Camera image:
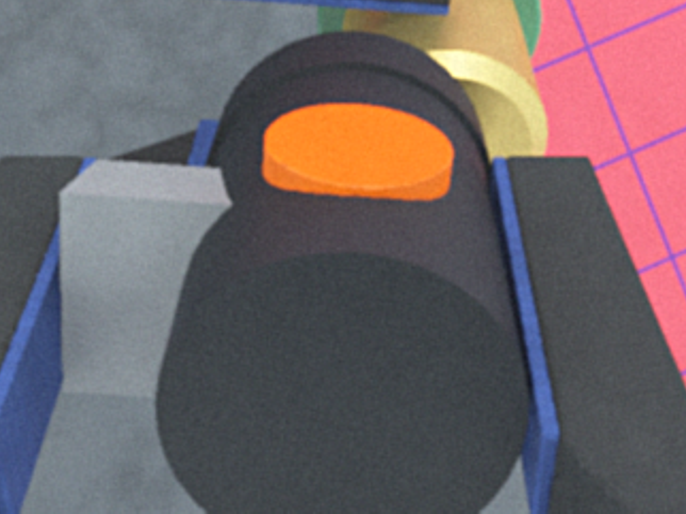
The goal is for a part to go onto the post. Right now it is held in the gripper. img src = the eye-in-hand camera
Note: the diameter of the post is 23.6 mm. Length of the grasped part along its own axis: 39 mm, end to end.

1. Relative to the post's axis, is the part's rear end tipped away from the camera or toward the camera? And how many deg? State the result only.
11 degrees toward
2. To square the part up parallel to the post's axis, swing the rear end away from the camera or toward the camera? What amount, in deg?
11 degrees away
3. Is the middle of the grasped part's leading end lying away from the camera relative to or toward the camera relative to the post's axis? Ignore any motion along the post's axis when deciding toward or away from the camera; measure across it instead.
toward
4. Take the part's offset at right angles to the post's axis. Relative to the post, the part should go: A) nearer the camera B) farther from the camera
B
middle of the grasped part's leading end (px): [349, 157]
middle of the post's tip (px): [443, 150]
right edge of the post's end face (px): [531, 147]
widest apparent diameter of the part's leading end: 269 px
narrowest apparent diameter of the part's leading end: 243 px
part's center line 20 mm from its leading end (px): [346, 260]
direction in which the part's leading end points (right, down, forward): [0.00, -0.30, 0.95]
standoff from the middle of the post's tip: 3.8 mm
